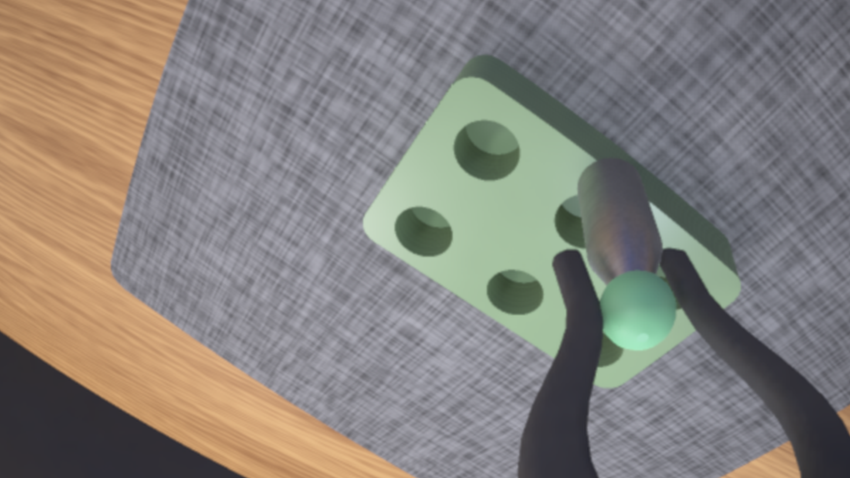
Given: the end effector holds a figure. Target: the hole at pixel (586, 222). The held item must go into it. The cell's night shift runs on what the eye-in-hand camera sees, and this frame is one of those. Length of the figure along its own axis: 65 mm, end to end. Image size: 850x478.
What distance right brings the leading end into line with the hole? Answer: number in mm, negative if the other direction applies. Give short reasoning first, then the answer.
Leading end at (609, 186), hole at (586, 222)
Gap along the axis ≈ 2.4 mm
Pushed straight in, it lands at (609, 182)
Its miss has a component of 22.7 px right
Scale that way ≈ 3.18 px/mm
Offset = 22.7 / 3.18 = 7.1 mm
=> -7.1

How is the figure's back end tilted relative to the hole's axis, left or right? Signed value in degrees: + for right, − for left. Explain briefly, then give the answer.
Leading end at (609, 186)
50 mm back along its center line: (634, 293)
If it were straight, that would be at (610, 291)
The difference has a component of 23.6 px right
At about 4.25 px/mm, that's 23.6 / 4.25 = 5.6 mm
Its back end leans asin(5.6 / 50) = 6° that way, so its leading end points left
=> 6

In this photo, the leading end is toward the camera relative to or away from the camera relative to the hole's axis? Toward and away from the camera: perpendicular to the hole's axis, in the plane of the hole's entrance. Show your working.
Leading end at (609, 186), hole at (586, 222)
Gap along the axis ≈ 2.4 mm
Pushed straight in, it lands at (609, 182)
Its miss has a component of 39.9 px toward the camera
Scale that way ≈ 2.79 px/mm
Offset = 39.9 / 2.79 = 14.3 mm
=> toward
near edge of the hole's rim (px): (586, 193)
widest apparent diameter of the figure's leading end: 61 px
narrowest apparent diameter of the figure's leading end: 54 px
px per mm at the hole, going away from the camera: 2.7
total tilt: 6°
